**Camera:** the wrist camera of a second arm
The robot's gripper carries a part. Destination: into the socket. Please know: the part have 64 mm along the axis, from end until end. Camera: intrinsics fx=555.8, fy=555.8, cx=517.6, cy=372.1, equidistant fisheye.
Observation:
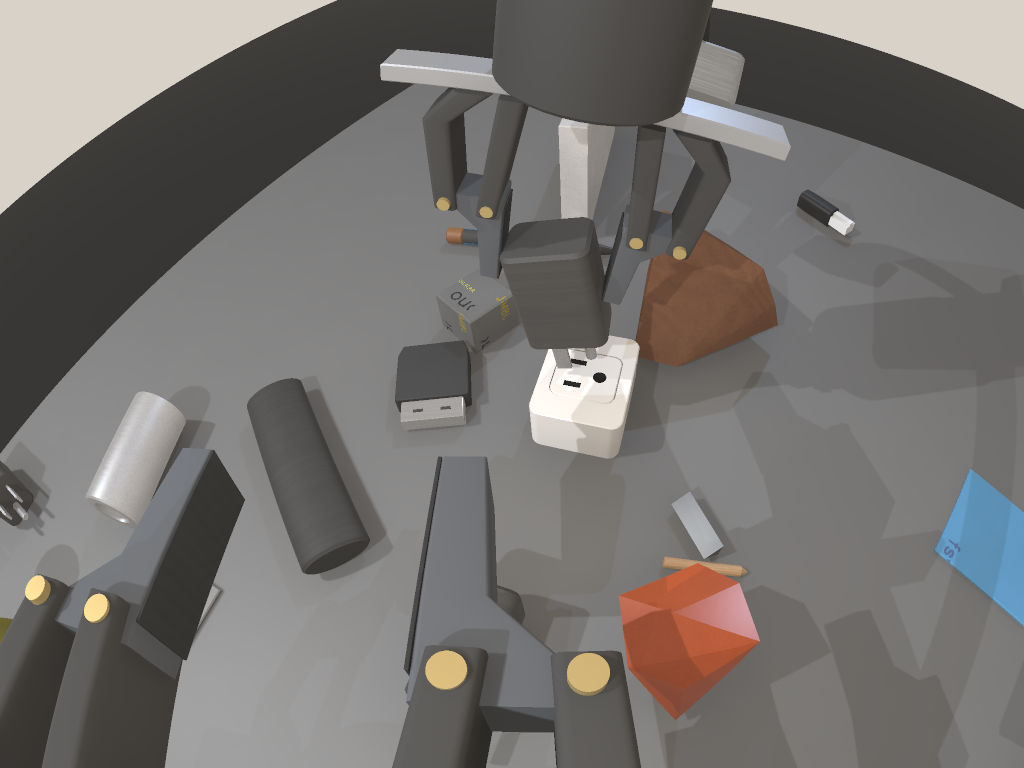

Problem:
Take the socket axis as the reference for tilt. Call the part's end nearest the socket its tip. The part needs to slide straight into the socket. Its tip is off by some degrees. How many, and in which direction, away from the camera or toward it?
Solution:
2.6 degrees, toward the camera.
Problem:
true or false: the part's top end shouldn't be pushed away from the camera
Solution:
true
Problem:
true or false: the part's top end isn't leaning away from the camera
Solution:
false
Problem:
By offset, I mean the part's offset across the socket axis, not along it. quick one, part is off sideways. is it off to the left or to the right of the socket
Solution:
to the left
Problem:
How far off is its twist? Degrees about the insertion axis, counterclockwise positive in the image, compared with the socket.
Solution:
+5.6
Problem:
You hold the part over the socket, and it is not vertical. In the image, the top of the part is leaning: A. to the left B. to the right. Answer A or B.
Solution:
A
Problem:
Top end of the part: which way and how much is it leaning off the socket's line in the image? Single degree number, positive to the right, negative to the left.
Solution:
-10.9°
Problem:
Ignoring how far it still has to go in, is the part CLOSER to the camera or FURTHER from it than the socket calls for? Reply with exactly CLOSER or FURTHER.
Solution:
FURTHER
